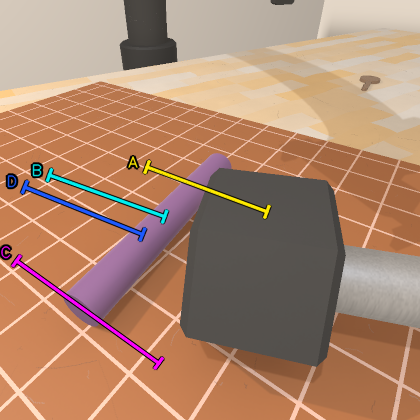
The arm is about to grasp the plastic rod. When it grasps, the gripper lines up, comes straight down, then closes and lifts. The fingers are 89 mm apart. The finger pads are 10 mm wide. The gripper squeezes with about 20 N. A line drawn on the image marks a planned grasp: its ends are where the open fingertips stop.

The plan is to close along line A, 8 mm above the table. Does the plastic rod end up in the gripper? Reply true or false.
true
